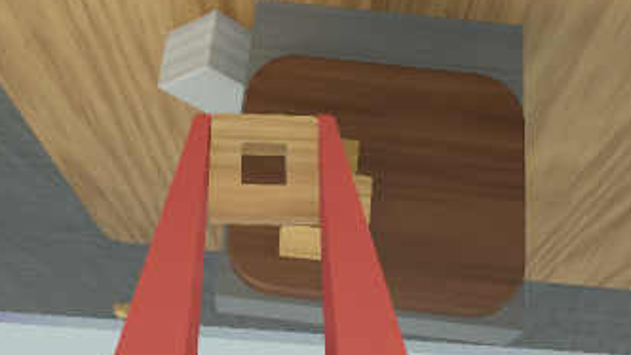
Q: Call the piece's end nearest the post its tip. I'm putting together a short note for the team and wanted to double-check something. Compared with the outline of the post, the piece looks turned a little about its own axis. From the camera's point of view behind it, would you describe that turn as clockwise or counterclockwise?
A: Counterclockwise
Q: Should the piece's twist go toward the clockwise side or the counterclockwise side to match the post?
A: clockwise
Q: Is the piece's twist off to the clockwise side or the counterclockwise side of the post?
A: counterclockwise
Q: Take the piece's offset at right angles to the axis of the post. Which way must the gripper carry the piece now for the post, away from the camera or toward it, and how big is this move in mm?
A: Away from the camera, 6 mm.
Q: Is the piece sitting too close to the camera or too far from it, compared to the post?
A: Too close
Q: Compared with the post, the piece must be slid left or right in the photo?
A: Right
